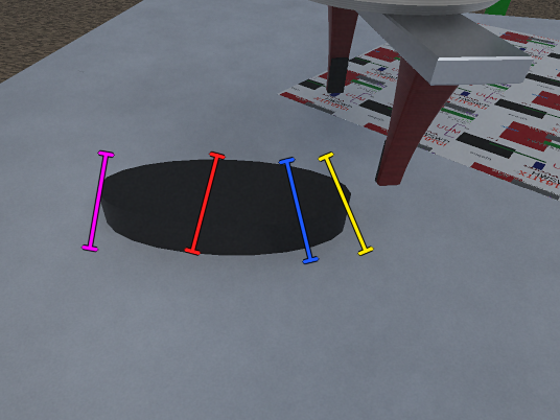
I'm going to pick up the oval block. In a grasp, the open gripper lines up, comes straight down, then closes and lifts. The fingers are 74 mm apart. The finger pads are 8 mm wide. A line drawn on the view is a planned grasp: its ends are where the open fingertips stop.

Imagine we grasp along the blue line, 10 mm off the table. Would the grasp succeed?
Yes
